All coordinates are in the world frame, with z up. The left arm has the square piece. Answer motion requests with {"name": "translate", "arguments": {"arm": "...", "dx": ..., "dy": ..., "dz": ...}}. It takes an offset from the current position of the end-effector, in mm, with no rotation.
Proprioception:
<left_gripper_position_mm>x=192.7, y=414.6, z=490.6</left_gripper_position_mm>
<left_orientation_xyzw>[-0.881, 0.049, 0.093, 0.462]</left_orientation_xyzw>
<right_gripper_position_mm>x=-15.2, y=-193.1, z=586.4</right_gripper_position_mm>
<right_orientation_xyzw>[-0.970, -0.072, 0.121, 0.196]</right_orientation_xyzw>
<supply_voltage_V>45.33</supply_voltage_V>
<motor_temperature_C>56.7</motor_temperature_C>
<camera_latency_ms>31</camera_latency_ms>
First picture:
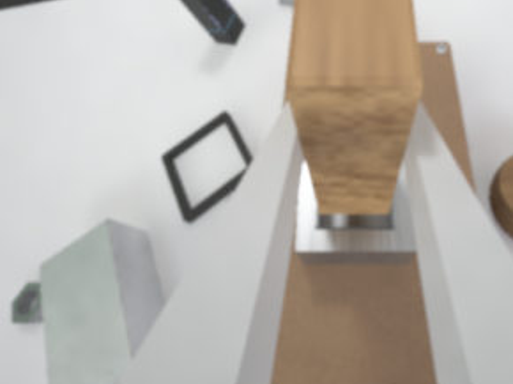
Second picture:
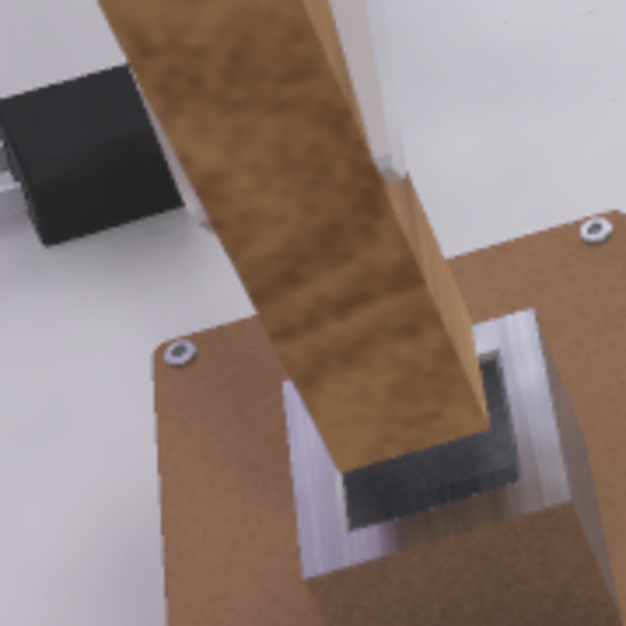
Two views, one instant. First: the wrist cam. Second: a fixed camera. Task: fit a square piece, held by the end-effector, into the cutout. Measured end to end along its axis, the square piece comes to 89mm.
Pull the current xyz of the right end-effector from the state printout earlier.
x=-15.2, y=-193.1, z=586.4
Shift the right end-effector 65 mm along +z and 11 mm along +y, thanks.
{"name": "translate", "arguments": {"arm": "right", "dx": 0.0, "dy": 11.0, "dz": 65.0}}
